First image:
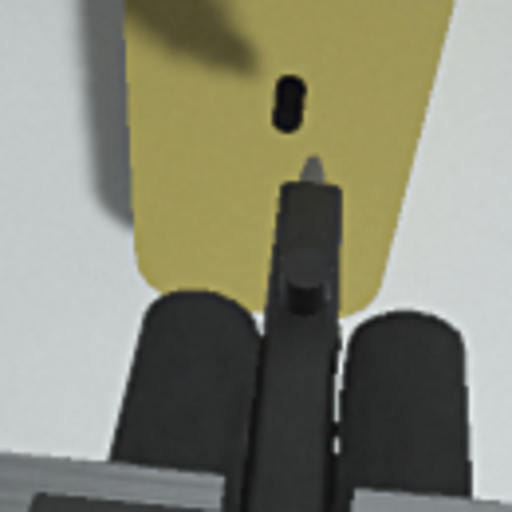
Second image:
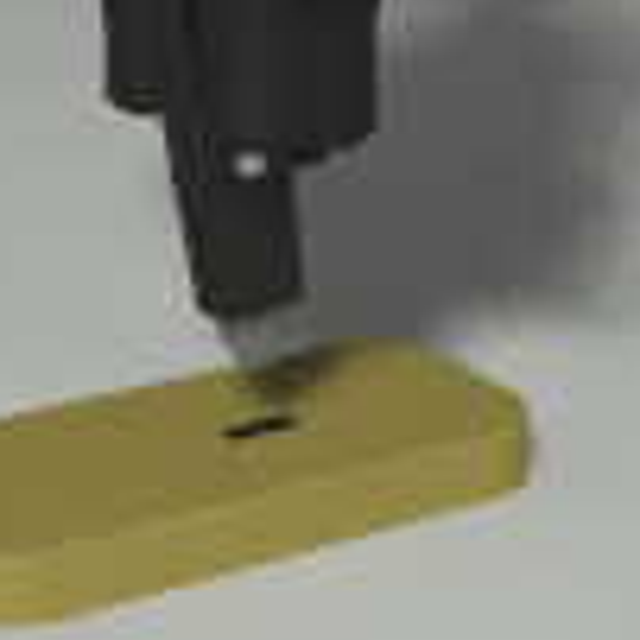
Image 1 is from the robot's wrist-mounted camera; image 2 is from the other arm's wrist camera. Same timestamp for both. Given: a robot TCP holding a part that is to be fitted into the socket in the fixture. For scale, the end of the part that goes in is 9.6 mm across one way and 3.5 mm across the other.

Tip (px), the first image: x=313, y=167
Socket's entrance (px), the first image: x=289, y=104
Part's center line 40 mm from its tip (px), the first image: x=292, y=427
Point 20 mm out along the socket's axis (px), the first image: x=276, y=204
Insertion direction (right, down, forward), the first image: [0.08, -0.79, 0.61]
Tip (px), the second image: x=260, y=362
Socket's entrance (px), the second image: x=259, y=427
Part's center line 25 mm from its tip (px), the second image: x=232, y=172
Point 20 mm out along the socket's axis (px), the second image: x=249, y=280
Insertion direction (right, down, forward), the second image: [0.00, 0.90, 0.44]
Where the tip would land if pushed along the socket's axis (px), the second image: x=265, y=440
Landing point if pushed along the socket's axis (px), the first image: x=317, y=116
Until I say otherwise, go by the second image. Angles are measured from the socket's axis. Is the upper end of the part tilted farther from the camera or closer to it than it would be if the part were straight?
closer
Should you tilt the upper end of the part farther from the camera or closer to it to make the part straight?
farther
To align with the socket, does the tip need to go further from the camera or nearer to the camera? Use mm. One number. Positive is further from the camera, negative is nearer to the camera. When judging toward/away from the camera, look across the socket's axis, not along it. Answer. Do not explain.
4.5
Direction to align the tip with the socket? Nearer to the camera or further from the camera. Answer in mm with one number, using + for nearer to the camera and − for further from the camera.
-4.5
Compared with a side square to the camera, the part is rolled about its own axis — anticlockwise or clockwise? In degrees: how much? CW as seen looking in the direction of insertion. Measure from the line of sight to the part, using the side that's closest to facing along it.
Can't tell exactly from this view: somewhere between 15° anticlockwise and 54° anticlockwise. I'd look again from closer, or from another side.
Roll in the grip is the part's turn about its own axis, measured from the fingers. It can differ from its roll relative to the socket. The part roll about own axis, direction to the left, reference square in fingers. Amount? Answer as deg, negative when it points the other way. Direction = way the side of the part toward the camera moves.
0
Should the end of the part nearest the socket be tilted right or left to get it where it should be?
left
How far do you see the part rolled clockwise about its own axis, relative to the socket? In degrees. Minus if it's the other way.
-3
